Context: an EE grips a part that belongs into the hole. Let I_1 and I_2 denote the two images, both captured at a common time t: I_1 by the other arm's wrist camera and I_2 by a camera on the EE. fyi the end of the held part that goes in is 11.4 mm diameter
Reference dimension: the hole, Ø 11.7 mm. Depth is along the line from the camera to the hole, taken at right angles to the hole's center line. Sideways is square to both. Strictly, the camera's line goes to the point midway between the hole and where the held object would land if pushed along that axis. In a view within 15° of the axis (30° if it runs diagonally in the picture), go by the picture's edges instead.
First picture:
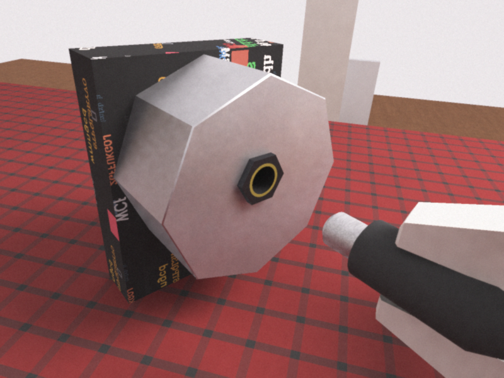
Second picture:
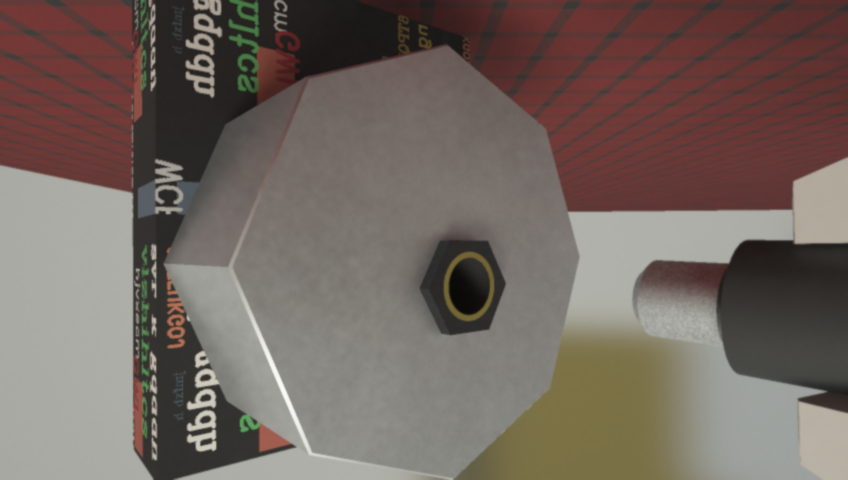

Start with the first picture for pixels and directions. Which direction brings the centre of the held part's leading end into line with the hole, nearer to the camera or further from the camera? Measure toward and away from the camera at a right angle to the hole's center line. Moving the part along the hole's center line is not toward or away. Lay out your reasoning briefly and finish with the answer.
The first picture: tip at (331, 226), hole at (263, 180)
The second picture: tip at (645, 296), hole at (469, 286)
Let g be the gap along the axis, d the offset away from the first picture's camera, and s the offset downward in the first picture
s ≈ 1.8 mm
In the first picture it looks 25.6 mm out along the axis: 0.76 g + 0.65 d - 0.01 s = 25.6
In the second picture it looks 26.9 mm out along the axis: 0.69 g - 0.61 d + 0.38 s = 26.9
Solving: g = 35.8 mm, d = -2.5 mm
Final answer: Further

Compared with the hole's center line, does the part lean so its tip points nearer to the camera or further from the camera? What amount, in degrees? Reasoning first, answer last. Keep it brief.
Tip at (331, 226)
30 mm back along its center line: (420, 278)
If it were straight, that would be at (421, 280)
The difference has a component of 1.7 px nearer to the camera
At about 1.05 px/mm, that's 1.7 / 1.05 = 1.6 mm
Its tail end leans asin(1.6 / 30) = 3° that way, so its tip points further from the camera
Final answer: Further, 3°
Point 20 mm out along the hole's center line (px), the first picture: (301, 202)
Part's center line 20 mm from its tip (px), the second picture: (800, 312)
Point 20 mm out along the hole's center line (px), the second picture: (549, 291)
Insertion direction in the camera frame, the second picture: [-0.63, 0.02, 0.78]
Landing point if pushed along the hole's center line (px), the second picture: (480, 285)
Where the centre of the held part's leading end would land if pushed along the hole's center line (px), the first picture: (257, 182)

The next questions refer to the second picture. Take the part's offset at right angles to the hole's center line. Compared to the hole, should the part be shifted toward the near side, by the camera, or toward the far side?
Toward the near side, 3.1 mm.

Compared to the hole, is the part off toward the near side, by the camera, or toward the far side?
Toward the far side, 3.1 mm.
